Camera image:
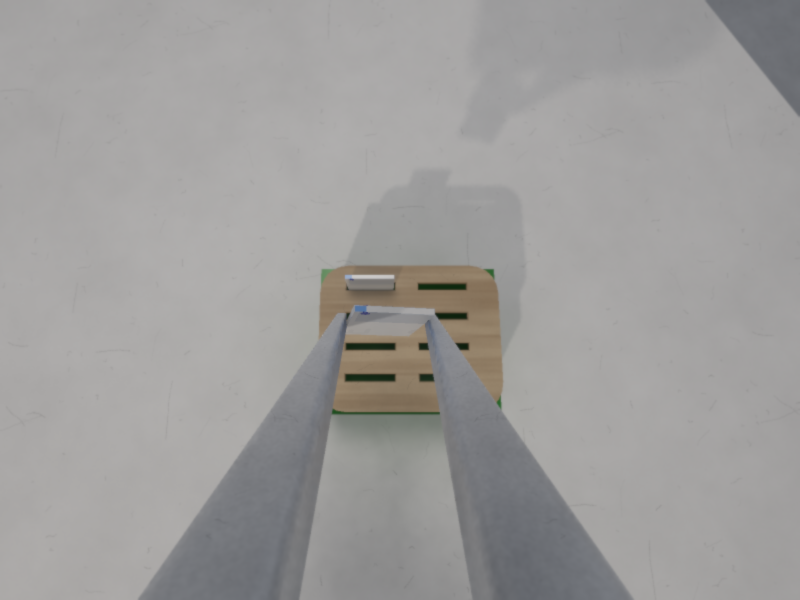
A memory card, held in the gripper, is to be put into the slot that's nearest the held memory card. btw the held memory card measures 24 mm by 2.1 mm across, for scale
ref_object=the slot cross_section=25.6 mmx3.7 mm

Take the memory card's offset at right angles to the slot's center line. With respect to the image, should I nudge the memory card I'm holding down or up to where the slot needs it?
up
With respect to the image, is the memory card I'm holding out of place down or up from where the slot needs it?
down
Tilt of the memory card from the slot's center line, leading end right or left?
Left
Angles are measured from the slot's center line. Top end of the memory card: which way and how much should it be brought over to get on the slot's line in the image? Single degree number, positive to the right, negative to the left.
-11°
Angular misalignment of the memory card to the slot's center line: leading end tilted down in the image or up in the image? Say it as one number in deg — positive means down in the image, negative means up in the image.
+4
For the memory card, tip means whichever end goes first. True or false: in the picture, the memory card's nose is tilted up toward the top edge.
False
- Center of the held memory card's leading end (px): (376, 332)
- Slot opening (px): (370, 346)
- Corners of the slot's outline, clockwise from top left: (345, 342), (395, 342), (395, 349), (345, 349)
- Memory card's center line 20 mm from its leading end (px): (387, 319)
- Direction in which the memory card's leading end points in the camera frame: [-0.19, 0.27, 0.94]
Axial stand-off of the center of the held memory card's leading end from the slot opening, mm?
Hard to tell when looking along the axis: about 60 to 83 mm. A side view would settle it.
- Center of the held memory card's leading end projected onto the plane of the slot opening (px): (379, 349)
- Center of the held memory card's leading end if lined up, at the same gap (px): (364, 327)
